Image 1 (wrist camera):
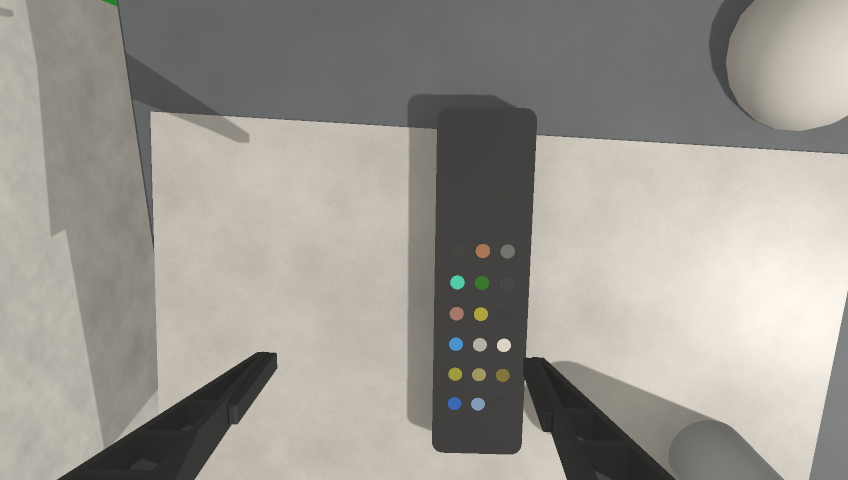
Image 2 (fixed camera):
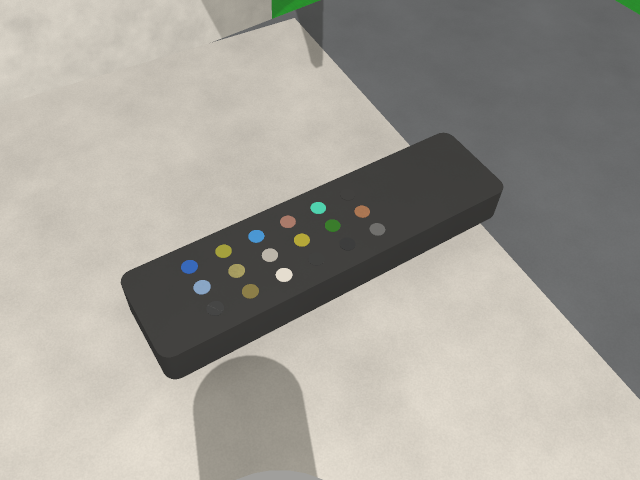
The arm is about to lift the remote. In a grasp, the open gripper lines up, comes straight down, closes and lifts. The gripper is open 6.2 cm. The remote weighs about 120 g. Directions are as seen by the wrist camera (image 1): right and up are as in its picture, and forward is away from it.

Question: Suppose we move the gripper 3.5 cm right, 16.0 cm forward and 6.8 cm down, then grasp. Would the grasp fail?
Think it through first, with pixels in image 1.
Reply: Open fingertips: (420, 423) and (536, 425)
Their height above the table: 0.9 cm
Way in: clear.
The fingers overlap it by 1.0 cm from their tips.
Width at the pads: 4.5 cm
Once gripped, the pads press on it head-on.
Weight: about 120 g
Center of mass: (480, 285), 7.7 cm horizontally from the middle of where it's gripped
The pads can hold that.
Answer: No
